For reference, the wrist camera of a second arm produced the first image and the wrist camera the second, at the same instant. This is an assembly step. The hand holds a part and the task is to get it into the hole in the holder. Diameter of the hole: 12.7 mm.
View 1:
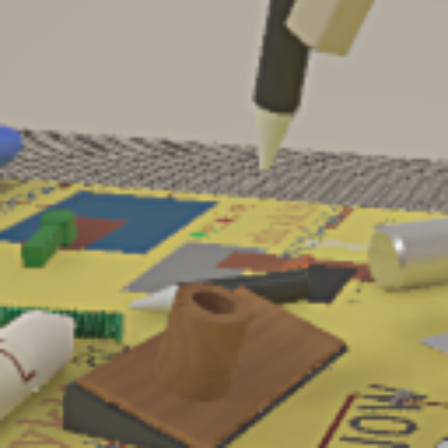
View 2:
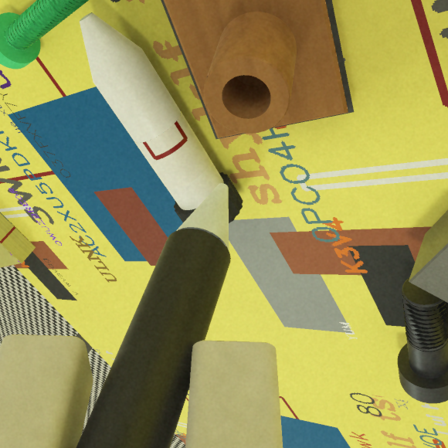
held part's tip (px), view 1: (263, 170)
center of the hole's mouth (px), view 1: (214, 302)
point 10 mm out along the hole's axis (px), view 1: (224, 271)
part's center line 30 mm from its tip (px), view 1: (284, 57)
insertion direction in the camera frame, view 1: [-0.32, 0.82, 0.47]
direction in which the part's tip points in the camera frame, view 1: [-0.22, 0.86, 0.46]
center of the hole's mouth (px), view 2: (246, 97)
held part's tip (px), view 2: (222, 187)
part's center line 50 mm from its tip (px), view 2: (137, 410)
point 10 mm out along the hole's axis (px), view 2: (241, 119)
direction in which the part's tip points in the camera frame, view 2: [0.27, -0.72, 0.64]
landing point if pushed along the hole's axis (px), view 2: (247, 85)
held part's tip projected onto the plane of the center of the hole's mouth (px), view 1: (224, 301)

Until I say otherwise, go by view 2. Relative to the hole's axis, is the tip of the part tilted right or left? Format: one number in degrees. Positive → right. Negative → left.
5

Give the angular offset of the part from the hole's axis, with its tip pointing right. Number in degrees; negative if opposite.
5

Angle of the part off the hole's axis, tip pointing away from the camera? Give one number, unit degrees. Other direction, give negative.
-4

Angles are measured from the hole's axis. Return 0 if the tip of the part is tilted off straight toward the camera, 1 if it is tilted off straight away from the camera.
0

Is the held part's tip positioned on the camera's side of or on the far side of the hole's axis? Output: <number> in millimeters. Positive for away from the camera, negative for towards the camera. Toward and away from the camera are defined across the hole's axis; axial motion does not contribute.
-3.4

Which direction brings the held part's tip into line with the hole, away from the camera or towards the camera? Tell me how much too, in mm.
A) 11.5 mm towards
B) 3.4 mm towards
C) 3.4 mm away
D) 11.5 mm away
C

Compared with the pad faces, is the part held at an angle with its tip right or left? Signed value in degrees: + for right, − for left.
14

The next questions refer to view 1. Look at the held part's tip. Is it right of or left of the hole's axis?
right

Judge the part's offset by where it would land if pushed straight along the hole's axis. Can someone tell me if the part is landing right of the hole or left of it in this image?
It's landing right of it.

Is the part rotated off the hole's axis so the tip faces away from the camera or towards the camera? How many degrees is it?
towards, 2°

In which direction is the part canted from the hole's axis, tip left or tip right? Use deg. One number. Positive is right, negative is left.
6

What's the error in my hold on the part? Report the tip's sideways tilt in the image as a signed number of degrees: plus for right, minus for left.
6°
